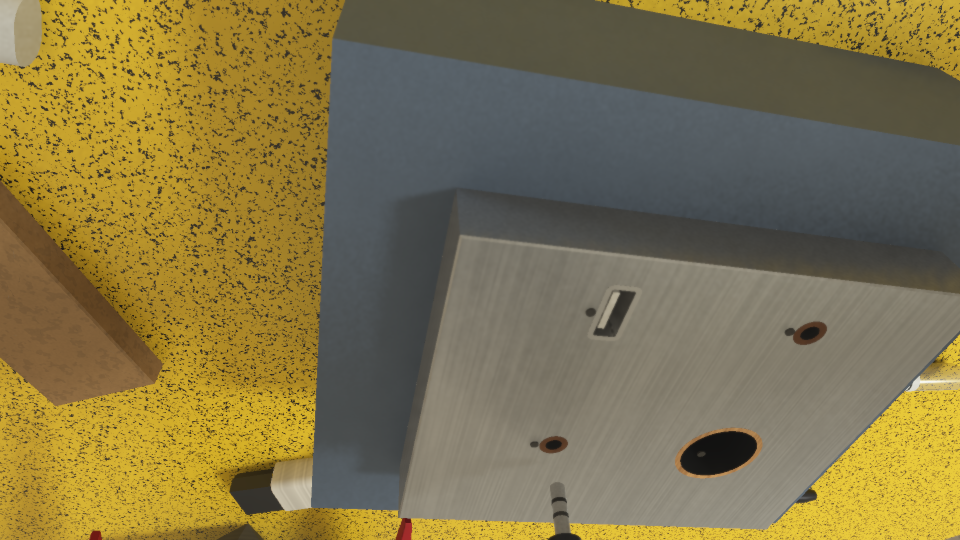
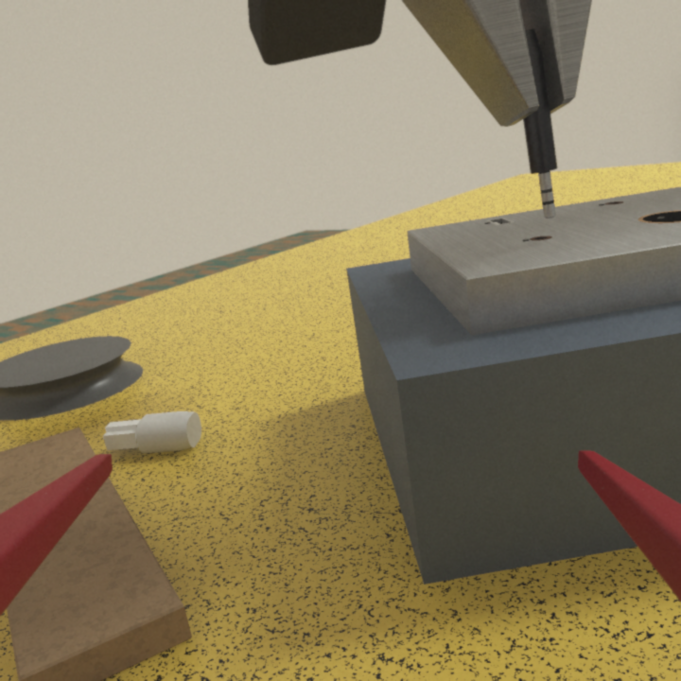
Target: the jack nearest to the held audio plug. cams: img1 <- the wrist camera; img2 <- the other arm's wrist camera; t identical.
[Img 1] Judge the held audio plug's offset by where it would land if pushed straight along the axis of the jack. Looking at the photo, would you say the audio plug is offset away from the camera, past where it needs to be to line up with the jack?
Yes
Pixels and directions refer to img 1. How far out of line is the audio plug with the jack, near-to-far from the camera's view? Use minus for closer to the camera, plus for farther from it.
+5.8 mm
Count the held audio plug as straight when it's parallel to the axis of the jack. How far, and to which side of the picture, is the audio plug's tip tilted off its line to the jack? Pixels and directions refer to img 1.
3° to the right
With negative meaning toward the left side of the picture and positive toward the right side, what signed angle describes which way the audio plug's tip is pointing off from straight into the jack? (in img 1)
+3°
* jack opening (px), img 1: [553, 444]
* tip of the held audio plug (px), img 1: [556, 484]
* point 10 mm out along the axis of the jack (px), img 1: [560, 482]
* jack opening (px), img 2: [540, 238]
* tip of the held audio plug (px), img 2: [550, 217]
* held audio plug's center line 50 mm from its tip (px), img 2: [526, 42]
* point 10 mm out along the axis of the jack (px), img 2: [538, 206]
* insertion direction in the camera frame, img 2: [0.15, 0.94, 0.30]
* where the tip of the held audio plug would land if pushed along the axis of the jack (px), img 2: [551, 240]
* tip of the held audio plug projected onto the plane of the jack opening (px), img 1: [552, 458]
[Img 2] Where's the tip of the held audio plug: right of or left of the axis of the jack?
right
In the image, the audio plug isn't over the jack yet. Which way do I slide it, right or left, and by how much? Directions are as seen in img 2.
Left, 3.1 mm
